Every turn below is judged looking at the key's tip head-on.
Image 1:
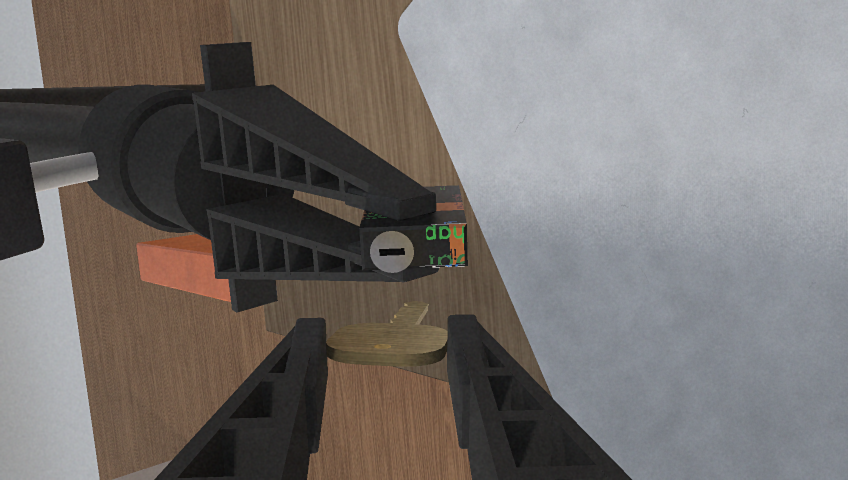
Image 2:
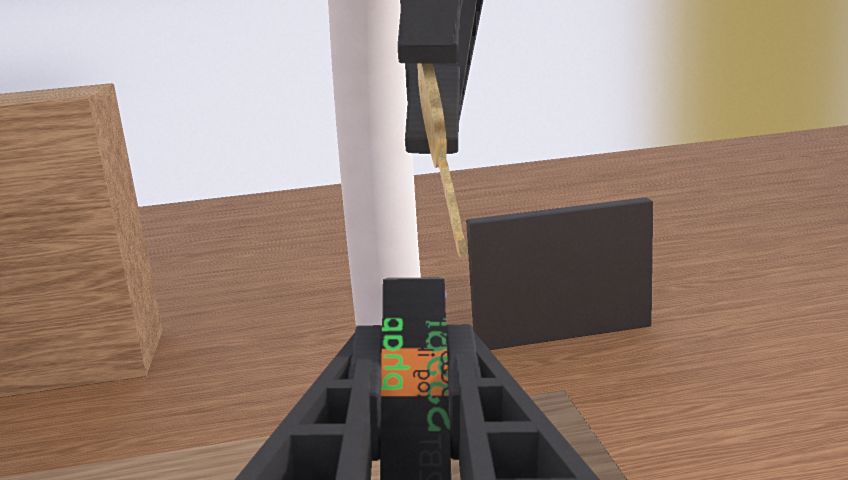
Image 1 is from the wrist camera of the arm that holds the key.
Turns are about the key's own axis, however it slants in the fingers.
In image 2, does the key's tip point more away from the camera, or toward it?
toward
